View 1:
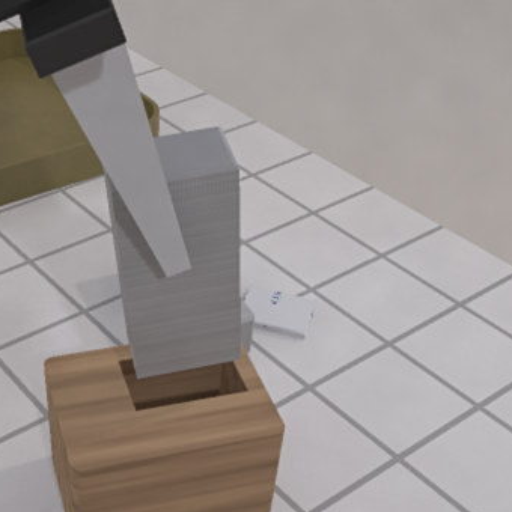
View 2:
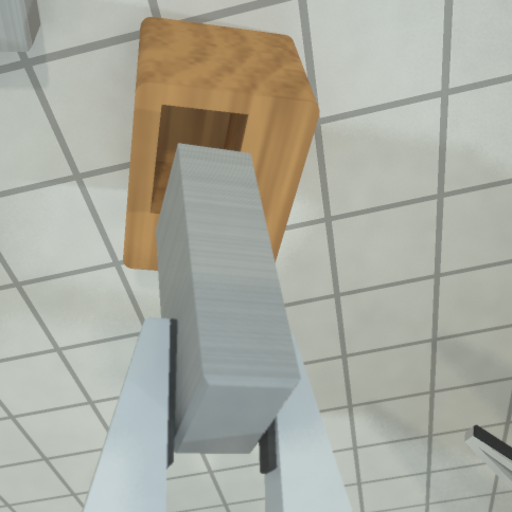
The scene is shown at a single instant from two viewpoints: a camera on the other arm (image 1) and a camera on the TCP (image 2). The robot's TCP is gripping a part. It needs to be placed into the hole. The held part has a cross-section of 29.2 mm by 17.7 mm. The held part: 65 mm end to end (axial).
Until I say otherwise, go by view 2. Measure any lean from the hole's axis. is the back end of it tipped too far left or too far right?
right

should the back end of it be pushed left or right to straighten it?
left

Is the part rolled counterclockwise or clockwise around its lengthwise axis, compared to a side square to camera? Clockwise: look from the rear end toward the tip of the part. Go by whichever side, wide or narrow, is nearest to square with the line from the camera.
Clockwise

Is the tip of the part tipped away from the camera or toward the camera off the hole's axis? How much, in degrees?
Toward, 7°

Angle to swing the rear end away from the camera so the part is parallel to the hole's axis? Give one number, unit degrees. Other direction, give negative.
-7

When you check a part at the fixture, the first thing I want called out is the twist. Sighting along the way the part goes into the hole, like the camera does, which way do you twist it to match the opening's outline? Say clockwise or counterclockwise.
counterclockwise

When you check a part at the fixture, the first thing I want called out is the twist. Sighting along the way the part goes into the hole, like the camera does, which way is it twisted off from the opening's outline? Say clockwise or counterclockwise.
clockwise

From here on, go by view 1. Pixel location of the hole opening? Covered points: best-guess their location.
[181, 375]

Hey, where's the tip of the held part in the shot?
[182, 349]

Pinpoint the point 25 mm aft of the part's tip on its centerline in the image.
[177, 283]

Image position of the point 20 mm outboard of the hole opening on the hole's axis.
[184, 322]

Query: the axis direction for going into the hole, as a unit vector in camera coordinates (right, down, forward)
[-0.01, 0.74, 0.67]

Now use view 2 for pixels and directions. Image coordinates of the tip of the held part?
[200, 191]

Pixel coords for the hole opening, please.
[196, 166]

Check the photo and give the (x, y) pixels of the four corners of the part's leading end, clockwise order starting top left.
[181, 144], [243, 153], [215, 230], [160, 225]

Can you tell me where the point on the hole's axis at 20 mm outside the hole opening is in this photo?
[199, 211]

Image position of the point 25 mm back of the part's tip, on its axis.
[209, 264]

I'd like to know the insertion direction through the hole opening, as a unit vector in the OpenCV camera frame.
[-0.05, -0.69, 0.72]

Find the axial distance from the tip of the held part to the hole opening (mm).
10.8 mm

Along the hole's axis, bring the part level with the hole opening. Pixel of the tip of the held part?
[198, 167]

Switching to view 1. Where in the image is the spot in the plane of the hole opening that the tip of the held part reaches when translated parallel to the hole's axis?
[181, 377]

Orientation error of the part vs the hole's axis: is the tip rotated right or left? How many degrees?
Right, 5°
